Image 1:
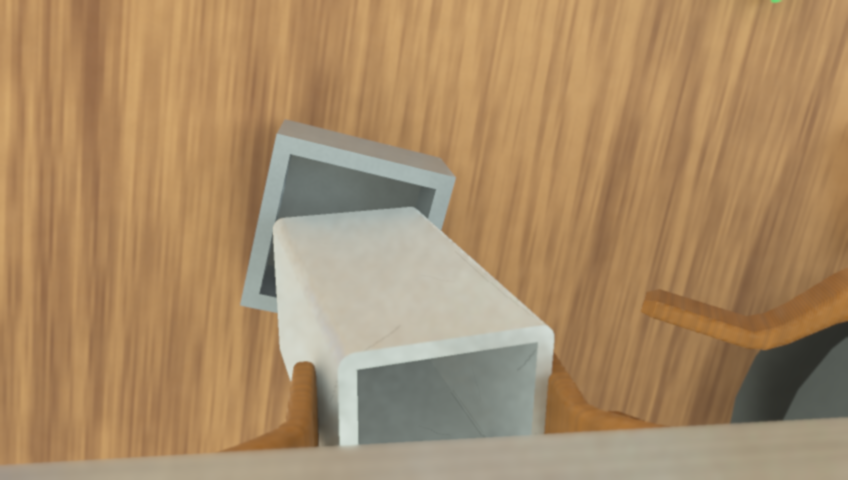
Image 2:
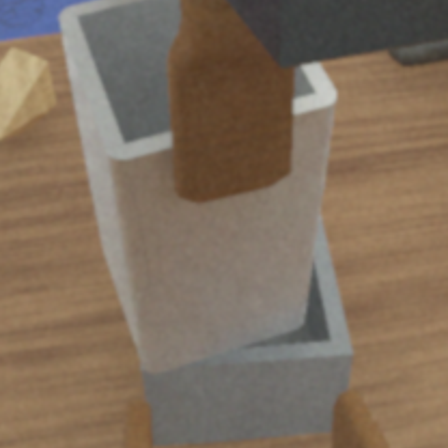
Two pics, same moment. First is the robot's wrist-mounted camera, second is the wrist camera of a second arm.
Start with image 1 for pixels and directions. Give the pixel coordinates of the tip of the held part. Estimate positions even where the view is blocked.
(350, 282)
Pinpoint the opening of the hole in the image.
(346, 242)
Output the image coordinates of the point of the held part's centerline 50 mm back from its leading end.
(431, 409)
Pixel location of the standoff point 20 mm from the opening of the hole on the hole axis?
(348, 272)
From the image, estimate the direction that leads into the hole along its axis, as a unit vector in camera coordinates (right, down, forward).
[-0.11, -0.28, 0.95]
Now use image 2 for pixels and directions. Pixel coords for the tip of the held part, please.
(200, 282)
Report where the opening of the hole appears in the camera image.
(238, 286)
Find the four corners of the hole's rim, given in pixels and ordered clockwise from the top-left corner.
(155, 237), (306, 227), (331, 341), (159, 354)
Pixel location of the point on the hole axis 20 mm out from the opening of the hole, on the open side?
(237, 205)
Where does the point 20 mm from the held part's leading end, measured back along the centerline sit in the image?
(197, 217)
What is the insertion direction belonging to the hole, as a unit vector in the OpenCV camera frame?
[0.01, 0.72, 0.70]
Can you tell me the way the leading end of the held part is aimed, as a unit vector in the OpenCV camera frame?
[-0.01, 0.55, 0.84]
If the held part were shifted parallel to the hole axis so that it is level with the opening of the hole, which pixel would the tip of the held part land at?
(201, 297)
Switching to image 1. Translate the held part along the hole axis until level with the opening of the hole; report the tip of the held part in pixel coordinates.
(349, 275)
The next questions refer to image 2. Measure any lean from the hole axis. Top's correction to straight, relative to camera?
13° away from the camera.
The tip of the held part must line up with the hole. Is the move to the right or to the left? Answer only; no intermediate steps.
Right
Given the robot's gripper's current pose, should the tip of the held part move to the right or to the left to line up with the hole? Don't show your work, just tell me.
Right
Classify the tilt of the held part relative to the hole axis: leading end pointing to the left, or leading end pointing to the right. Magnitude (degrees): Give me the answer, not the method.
Left, 1°
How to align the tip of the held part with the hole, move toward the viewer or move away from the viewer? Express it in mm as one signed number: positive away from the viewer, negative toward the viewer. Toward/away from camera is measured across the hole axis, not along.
2.6
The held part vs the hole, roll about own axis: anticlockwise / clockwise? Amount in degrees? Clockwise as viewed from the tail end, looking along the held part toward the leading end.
Anticlockwise, 15°
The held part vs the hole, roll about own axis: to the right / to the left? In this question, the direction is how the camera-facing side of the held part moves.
Right
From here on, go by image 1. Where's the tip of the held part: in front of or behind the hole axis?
Behind
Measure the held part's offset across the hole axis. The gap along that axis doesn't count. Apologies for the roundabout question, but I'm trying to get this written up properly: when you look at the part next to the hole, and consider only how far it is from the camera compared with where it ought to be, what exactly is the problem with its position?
It's too far from the camera
